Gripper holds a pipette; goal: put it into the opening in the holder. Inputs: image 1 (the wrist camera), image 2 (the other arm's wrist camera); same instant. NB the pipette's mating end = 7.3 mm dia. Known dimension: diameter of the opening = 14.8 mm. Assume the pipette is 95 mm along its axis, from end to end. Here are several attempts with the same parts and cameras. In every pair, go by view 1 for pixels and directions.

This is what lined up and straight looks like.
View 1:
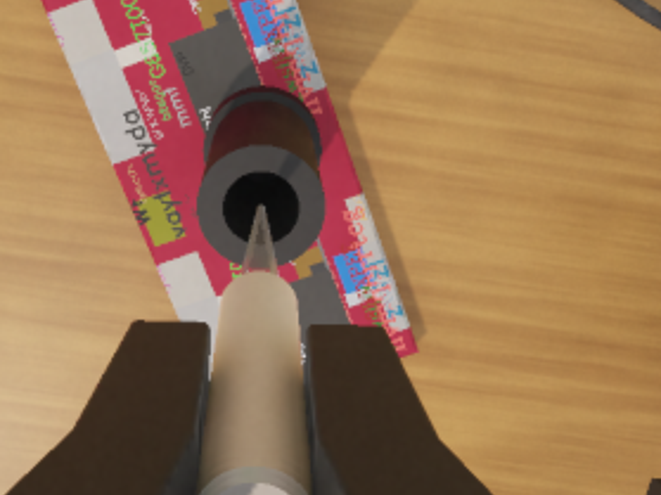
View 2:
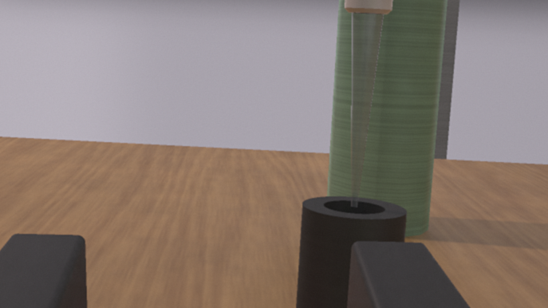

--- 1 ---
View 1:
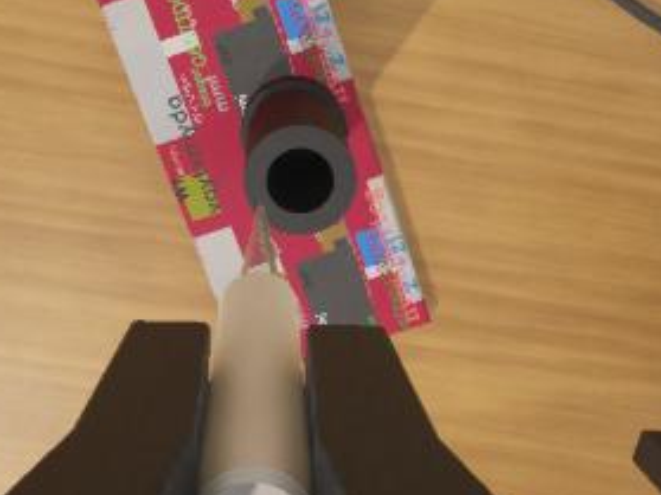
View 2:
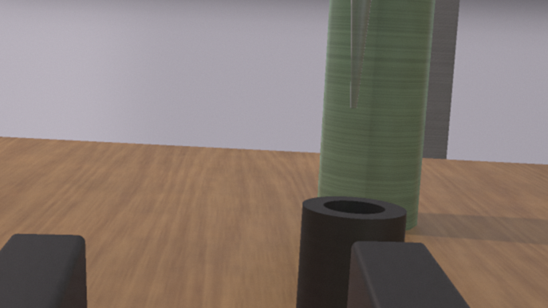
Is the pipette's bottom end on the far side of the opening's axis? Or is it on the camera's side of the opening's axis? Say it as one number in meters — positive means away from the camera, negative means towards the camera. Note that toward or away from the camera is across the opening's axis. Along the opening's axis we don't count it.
-0.0014
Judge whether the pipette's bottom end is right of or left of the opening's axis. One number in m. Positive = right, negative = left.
-0.0083
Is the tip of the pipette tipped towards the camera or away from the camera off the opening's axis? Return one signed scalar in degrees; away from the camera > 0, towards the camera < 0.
0
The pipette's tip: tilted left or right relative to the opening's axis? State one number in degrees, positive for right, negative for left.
0
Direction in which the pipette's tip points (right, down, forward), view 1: [0.00, -0.29, 0.96]
